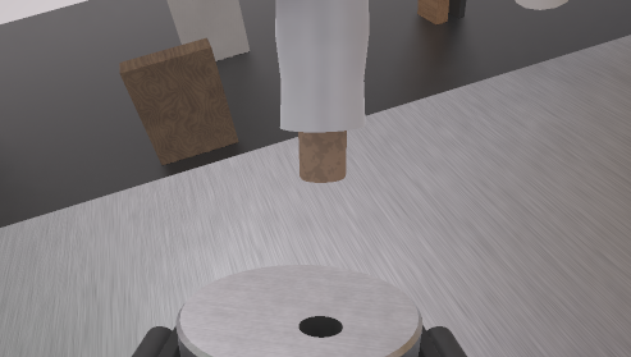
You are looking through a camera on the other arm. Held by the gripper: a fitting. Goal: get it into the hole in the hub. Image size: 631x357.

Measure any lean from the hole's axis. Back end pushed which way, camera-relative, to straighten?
Away from the camera.
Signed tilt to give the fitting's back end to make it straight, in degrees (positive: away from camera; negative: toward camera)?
+4°
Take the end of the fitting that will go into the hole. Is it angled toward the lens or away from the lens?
Away from the lens
